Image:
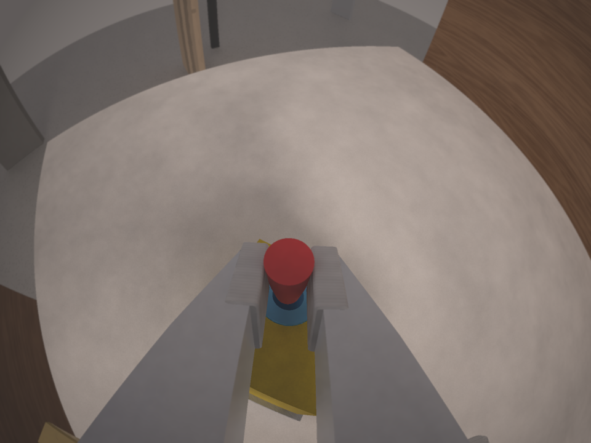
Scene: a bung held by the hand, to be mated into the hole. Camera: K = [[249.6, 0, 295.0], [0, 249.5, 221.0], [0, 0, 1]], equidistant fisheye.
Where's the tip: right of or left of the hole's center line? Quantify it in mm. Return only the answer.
1 mm left
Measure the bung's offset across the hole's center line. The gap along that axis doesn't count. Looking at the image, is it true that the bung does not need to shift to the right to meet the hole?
No
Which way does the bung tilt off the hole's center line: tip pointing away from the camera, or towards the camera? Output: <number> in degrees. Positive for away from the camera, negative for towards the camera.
+15
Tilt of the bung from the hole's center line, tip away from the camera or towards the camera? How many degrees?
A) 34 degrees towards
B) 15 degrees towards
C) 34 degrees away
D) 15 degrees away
D
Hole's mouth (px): [288, 295]
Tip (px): [287, 291]
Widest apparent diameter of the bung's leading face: 25 px
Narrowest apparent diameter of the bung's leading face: 24 px
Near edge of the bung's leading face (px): [283, 303]
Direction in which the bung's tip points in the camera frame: [-0.04, 0.50, 0.86]
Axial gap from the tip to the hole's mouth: 4 mm
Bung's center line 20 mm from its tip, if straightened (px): [299, 263]
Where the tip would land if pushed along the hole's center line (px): [286, 296]
